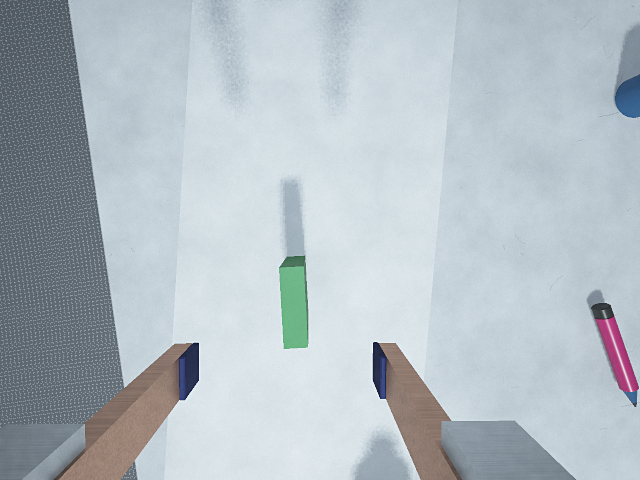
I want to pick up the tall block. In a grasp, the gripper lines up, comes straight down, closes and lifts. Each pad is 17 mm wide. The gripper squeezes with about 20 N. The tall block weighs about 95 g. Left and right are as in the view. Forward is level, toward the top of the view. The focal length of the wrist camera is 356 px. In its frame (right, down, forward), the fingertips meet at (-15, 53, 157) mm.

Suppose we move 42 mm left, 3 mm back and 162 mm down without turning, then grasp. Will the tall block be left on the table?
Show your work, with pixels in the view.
Open fingertips: (208, 294) and (294, 294)
Their height above the table: 42 mm
Way in: a finger hits the tall block at (293, 296).
Answer: Yes.

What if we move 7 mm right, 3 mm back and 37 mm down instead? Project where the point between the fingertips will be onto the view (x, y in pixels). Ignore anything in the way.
(304, 340)

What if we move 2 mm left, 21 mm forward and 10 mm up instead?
(278, 320)
